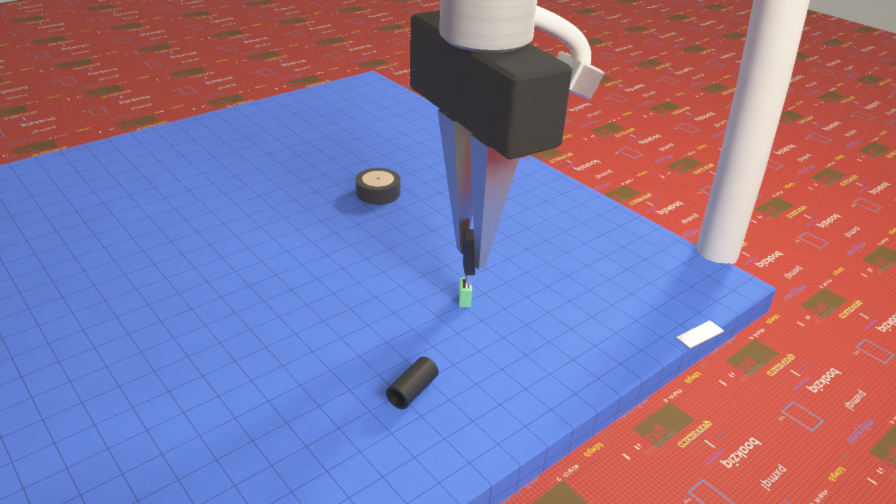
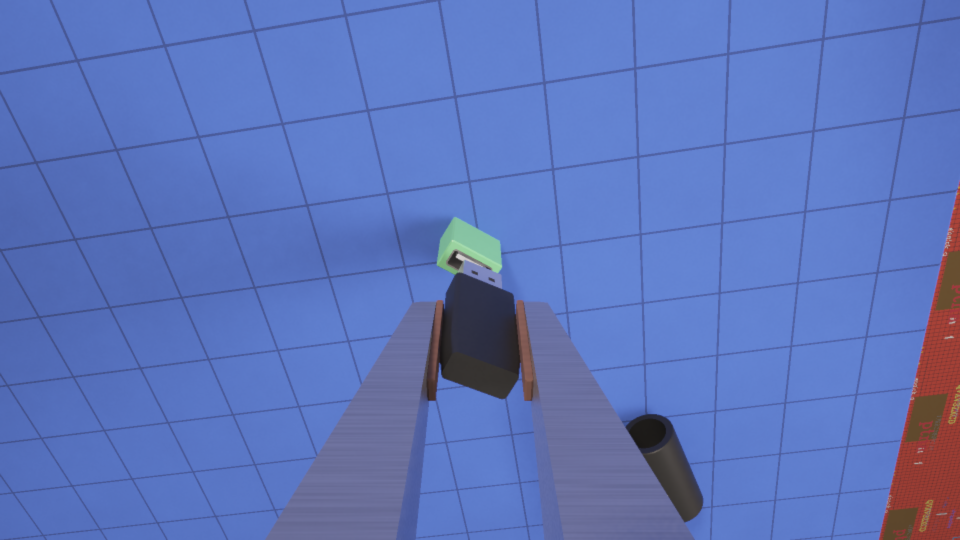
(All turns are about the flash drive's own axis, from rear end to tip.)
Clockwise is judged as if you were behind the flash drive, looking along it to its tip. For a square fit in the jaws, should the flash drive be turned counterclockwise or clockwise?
counterclockwise
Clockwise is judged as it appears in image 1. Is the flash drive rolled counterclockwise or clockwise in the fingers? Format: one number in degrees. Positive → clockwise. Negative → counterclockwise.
25
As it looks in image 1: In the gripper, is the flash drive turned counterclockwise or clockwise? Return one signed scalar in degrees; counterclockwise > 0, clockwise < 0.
-25
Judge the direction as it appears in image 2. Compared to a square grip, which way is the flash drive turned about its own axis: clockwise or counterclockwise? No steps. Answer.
clockwise
